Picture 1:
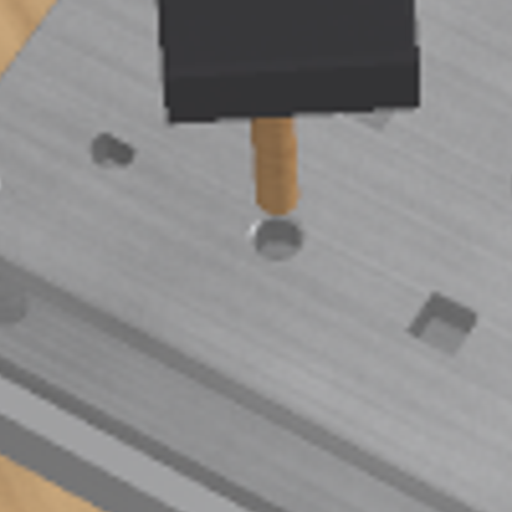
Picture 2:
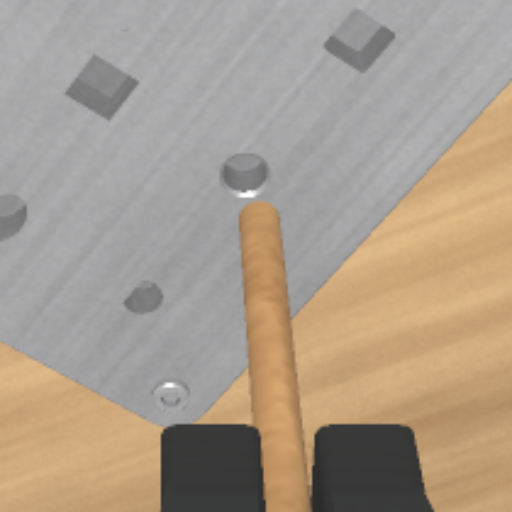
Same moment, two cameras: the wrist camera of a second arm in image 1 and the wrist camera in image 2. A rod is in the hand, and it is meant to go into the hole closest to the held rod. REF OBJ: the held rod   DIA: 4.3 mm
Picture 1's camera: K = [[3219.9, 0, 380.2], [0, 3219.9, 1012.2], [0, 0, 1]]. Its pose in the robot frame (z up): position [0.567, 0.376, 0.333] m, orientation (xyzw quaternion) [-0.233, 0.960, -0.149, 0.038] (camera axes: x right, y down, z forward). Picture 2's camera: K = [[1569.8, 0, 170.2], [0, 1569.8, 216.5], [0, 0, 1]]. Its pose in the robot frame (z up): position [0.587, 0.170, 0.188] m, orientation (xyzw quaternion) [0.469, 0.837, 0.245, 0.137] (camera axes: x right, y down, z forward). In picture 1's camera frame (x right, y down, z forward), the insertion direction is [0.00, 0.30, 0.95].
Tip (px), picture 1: (277, 198)
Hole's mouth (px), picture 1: (276, 236)
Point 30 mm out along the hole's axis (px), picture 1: (266, 66)
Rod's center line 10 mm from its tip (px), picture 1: (273, 142)
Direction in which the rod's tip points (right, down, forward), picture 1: [0.00, 0.30, 0.95]
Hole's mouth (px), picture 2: (245, 175)
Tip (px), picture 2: (259, 216)
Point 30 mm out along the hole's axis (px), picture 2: (258, 341)
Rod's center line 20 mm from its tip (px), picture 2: (269, 331)
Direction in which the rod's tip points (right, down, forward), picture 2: [0.00, -0.54, 0.84]
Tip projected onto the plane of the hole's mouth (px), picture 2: (255, 173)
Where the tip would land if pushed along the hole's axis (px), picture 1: (280, 245)
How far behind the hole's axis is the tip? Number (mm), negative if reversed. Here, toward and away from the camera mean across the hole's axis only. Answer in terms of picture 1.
-1.1
